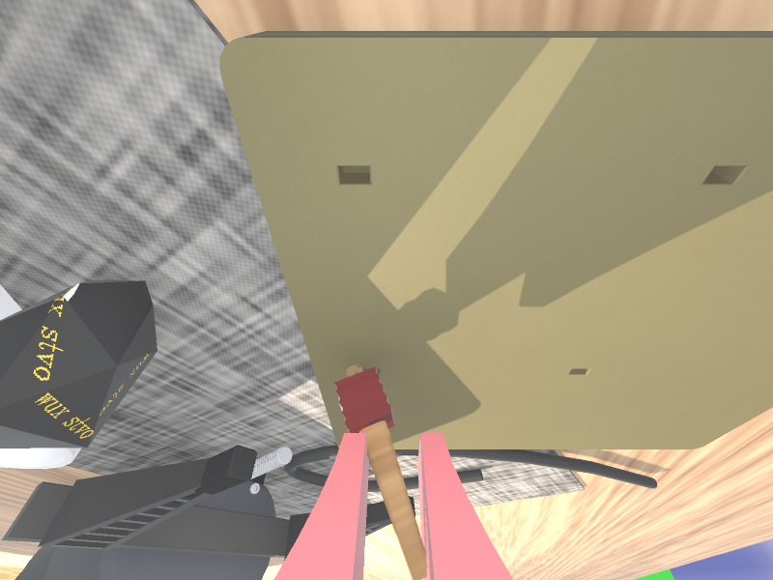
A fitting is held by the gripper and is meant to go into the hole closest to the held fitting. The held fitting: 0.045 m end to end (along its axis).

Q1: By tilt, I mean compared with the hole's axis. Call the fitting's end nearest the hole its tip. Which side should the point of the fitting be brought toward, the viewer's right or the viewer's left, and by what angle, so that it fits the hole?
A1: The viewer's right, 21°
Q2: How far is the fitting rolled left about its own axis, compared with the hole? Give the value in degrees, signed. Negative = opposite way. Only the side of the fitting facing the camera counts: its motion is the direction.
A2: 7
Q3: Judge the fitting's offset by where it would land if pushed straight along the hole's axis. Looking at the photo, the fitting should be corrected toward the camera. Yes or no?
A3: No
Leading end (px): (352,366)
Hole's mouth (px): (371,372)
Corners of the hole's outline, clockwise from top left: (362,369), (380,369), (380,374), (363,374)
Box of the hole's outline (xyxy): [362, 369, 380, 374]
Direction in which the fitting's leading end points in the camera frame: [-0.35, -0.65, 0.67]
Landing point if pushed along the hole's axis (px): (353,362)
